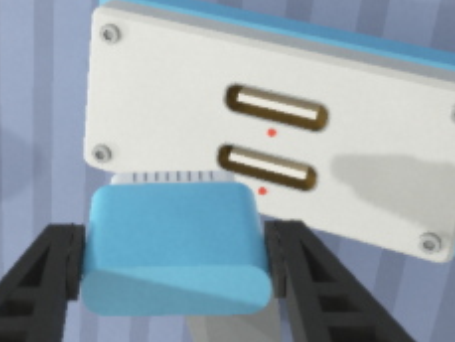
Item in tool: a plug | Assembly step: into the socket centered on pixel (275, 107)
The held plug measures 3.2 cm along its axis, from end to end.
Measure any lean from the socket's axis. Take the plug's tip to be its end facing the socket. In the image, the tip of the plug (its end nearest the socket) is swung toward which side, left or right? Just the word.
left

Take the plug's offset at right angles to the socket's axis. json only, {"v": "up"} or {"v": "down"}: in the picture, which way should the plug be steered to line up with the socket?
{"v": "down"}

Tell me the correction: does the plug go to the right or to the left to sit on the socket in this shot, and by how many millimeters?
To the right, 7 millimeters

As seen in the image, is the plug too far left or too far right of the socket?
Too far left

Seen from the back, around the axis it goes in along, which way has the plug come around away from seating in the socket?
Counterclockwise

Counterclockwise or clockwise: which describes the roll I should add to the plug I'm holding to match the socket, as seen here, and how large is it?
Clockwise, 7°.

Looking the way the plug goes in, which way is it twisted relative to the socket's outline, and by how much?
Counterclockwise, 7°
